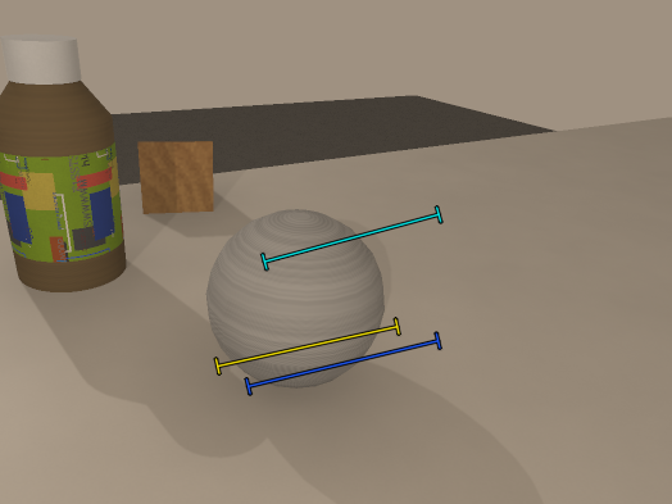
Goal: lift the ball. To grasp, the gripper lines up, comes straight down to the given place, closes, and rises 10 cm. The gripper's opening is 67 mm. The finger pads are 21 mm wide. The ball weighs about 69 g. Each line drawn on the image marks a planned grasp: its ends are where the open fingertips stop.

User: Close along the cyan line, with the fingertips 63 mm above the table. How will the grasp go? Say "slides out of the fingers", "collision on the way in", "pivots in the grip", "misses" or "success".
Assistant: misses
